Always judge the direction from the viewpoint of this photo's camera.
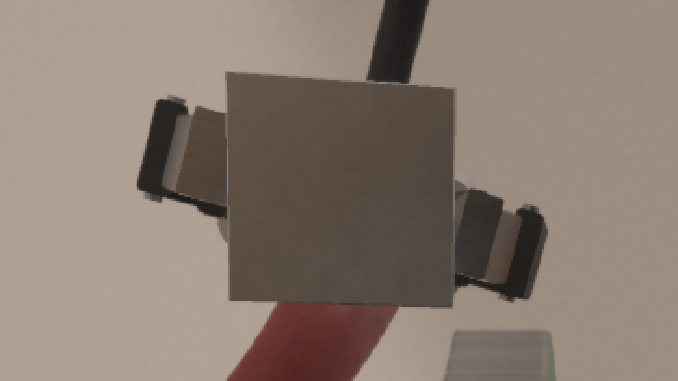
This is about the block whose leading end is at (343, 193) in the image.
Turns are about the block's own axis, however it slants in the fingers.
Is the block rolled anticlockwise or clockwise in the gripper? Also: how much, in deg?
Anticlockwise, 14°
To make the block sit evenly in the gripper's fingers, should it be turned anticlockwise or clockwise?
Clockwise
